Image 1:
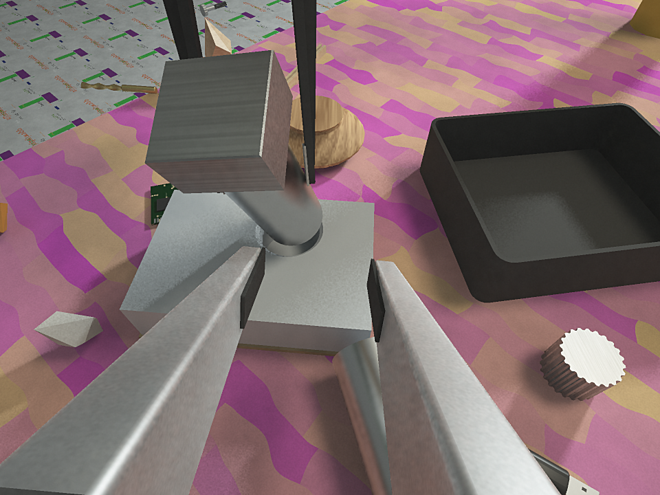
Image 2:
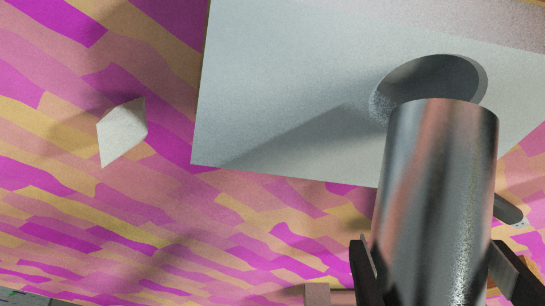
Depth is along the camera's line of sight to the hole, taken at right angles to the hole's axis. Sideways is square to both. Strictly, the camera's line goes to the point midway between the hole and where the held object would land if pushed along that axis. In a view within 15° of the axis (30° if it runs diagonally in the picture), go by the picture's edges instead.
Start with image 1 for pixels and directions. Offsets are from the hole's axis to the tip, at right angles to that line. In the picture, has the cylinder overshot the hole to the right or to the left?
It has overshot to the right.

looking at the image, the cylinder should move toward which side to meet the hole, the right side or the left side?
the left side

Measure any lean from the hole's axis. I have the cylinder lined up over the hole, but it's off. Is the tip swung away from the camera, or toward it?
Away from the camera.

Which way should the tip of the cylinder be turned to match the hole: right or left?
Left

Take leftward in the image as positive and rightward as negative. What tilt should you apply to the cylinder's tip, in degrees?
14°

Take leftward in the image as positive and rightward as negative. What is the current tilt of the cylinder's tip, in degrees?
-14°
